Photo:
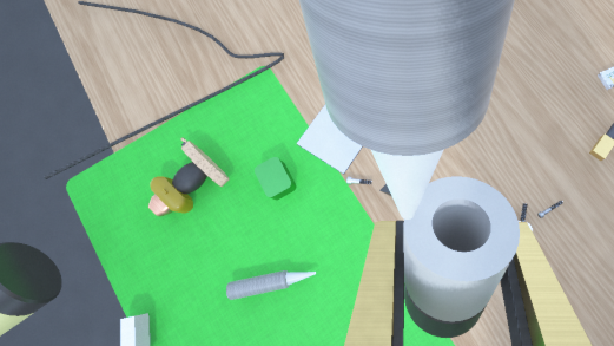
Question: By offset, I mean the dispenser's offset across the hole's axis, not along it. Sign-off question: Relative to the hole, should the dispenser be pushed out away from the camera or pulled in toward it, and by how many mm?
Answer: Out away from the camera, 8.0 mm

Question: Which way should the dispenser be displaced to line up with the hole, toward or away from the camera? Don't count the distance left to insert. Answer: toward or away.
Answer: away

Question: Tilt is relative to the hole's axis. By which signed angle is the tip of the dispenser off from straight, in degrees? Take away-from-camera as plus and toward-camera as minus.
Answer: +2°

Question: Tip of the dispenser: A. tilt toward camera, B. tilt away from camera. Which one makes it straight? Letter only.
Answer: A

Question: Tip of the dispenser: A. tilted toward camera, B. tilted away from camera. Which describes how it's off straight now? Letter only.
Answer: B

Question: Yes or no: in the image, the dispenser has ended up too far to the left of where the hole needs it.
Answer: Yes

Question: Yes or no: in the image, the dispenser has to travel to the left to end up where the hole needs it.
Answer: No
